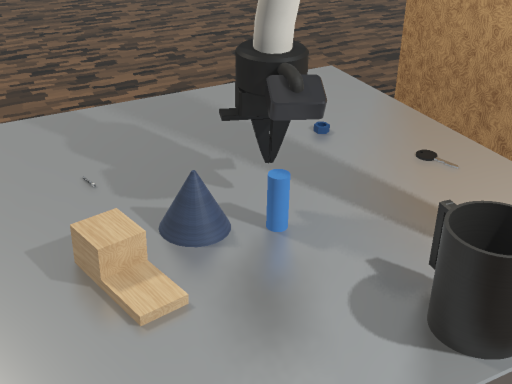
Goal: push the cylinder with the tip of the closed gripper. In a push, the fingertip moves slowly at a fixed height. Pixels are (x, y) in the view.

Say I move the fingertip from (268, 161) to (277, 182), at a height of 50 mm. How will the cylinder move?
It starts to tip over.
